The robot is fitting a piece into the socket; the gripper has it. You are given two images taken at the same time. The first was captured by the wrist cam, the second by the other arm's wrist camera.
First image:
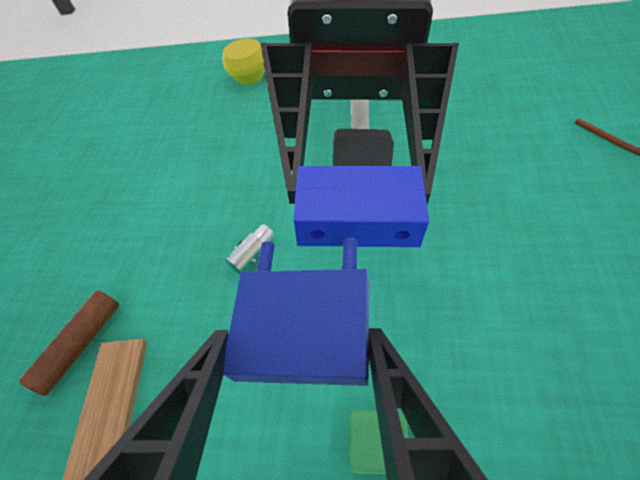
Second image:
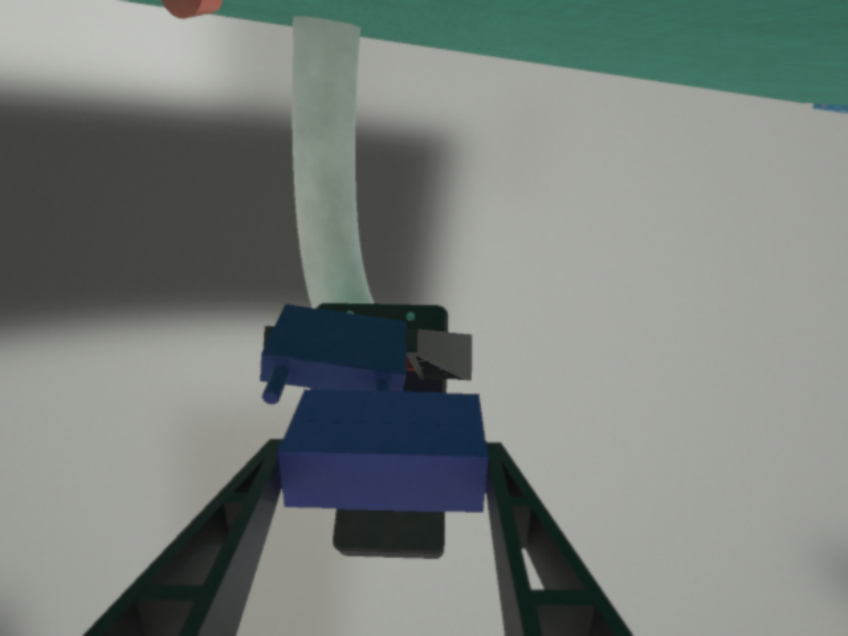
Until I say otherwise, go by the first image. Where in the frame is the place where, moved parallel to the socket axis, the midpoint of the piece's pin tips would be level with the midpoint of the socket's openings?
(308, 236)

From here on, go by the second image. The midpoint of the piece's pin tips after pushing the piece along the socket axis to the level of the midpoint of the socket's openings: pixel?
(324, 410)

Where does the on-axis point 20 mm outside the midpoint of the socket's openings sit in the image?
(396, 381)

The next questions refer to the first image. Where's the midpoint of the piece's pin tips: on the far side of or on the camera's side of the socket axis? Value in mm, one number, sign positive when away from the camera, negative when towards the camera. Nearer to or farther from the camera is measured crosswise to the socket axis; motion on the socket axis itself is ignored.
1.3

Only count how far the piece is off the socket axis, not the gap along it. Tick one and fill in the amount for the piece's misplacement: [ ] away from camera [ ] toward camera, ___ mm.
Away from camera, 1.3 mm

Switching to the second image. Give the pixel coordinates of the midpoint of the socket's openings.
(391, 416)

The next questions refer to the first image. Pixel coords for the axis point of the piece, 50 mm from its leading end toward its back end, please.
(295, 374)

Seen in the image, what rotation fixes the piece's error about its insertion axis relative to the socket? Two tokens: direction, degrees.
clockwise 9.1

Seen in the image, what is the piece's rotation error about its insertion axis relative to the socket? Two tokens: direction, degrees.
anticlockwise 9.1

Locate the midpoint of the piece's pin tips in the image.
(308, 242)

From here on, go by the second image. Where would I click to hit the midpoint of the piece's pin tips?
(326, 405)

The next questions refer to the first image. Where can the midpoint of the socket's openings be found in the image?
(359, 234)

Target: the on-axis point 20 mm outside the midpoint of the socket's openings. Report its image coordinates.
(361, 280)

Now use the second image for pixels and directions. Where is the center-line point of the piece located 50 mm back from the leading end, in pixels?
(344, 327)

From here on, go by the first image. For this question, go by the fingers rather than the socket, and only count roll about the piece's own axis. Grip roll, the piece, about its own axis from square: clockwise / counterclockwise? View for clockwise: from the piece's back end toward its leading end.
counterclockwise

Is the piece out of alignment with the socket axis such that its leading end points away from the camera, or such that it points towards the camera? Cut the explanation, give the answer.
towards

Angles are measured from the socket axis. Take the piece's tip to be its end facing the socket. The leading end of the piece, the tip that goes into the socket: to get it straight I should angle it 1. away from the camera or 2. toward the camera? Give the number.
1
